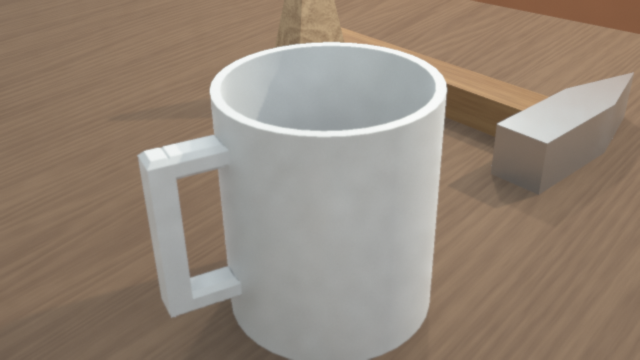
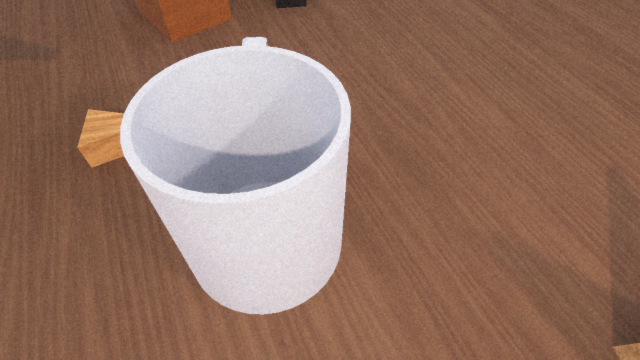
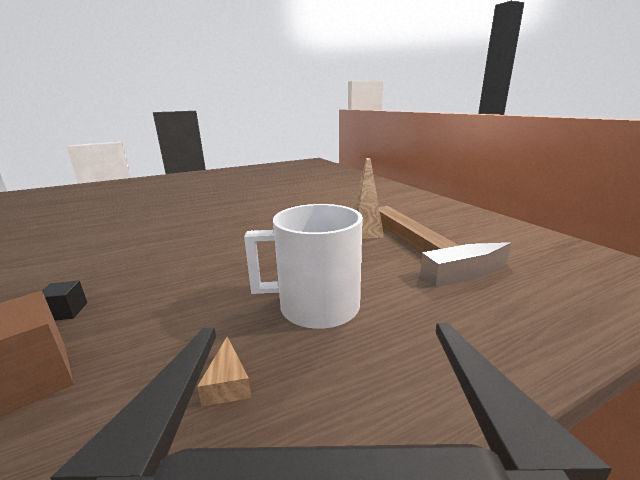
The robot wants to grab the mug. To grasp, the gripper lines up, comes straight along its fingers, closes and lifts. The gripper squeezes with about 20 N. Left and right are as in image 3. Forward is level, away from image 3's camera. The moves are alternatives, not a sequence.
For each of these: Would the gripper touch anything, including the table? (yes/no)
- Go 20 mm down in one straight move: no
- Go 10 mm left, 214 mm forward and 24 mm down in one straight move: yes
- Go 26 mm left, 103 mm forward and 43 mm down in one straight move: no
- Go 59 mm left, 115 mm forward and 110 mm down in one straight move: yes
